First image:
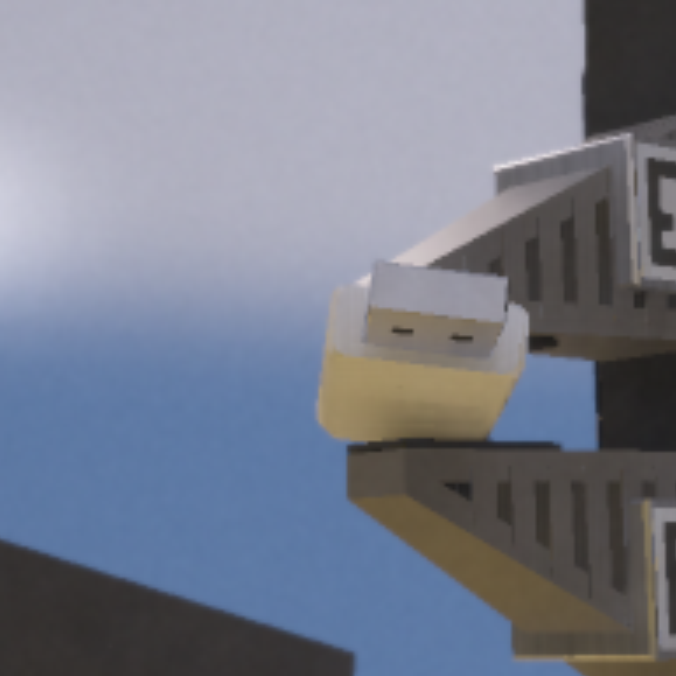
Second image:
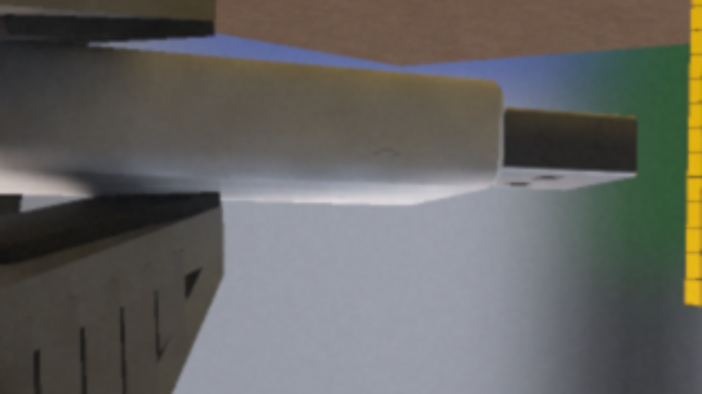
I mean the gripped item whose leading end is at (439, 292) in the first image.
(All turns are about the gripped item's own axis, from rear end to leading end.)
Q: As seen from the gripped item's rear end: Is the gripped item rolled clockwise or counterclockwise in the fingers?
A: counterclockwise
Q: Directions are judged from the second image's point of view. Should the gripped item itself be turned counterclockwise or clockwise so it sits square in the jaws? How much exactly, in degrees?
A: clockwise, 9°
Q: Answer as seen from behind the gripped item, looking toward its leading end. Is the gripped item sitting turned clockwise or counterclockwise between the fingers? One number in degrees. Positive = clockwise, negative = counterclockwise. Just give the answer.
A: -9
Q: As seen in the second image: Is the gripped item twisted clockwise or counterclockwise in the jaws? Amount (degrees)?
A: counterclockwise, 9°
